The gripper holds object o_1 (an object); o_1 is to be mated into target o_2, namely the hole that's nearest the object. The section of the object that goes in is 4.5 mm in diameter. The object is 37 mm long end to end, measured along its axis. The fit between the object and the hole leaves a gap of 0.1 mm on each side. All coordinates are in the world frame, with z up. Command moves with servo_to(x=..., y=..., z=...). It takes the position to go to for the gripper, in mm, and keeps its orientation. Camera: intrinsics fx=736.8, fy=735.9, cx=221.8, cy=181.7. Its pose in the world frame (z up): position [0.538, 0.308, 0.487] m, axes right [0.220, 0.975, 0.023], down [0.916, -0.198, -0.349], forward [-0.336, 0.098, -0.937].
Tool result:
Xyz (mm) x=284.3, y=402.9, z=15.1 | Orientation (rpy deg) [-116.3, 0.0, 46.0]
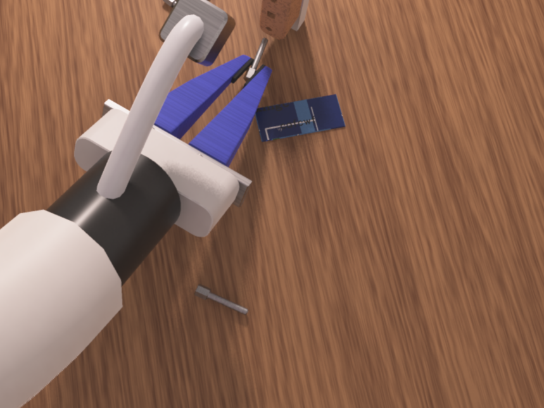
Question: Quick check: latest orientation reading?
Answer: [-116.3, 0.0, 46.0]

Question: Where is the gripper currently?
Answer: x=284.3, y=402.9, z=15.1
